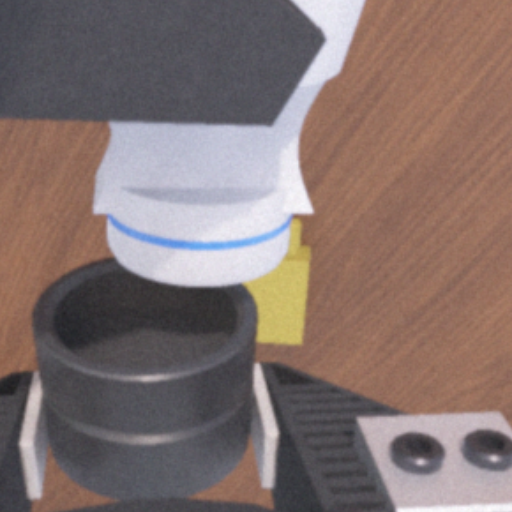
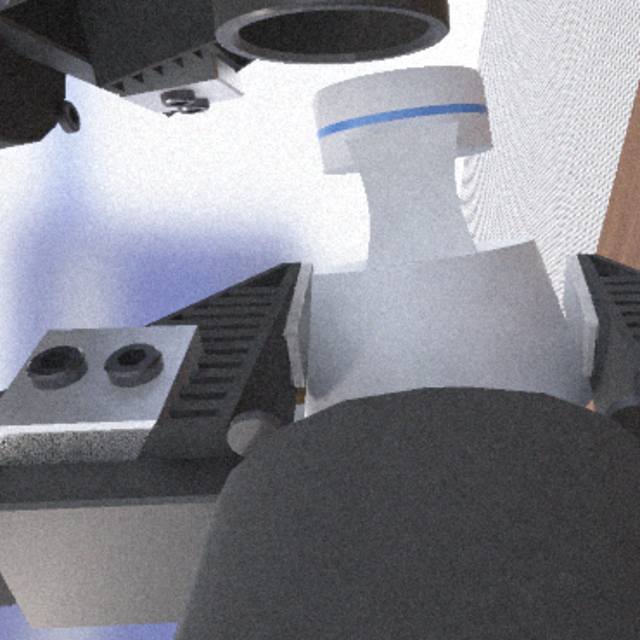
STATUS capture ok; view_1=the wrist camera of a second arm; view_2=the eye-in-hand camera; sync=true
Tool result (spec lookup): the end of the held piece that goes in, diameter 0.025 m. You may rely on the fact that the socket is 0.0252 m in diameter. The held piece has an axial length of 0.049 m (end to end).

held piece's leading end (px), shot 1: (198, 247)
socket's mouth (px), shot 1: (145, 308)
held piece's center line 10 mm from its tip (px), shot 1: (200, 177)
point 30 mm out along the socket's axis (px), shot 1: (136, 82)
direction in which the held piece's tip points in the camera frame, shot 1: [-0.03, 0.82, 0.57]
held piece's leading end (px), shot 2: (396, 85)
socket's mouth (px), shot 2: (336, 39)
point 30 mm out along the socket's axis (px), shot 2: (356, 262)
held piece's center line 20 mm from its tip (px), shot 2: (418, 222)
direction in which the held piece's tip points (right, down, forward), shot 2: [-0.15, -0.98, -0.11]
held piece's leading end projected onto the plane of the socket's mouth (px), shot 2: (394, 49)
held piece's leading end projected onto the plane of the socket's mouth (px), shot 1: (197, 278)
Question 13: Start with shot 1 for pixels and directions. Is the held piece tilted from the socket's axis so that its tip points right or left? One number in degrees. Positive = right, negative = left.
-1
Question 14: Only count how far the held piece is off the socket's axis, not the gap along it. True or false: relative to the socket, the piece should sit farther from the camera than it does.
False
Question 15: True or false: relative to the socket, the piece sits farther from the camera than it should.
True
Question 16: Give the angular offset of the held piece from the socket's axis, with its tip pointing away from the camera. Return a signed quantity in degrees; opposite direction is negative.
-5
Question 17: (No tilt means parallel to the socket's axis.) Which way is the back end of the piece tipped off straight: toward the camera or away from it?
The back end is tipped away from the camera.
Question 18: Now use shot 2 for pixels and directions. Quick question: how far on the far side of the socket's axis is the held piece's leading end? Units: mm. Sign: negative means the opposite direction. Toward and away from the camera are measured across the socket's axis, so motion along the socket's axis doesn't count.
+7
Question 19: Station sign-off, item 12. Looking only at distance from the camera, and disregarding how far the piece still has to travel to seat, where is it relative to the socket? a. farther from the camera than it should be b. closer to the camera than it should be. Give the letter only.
a
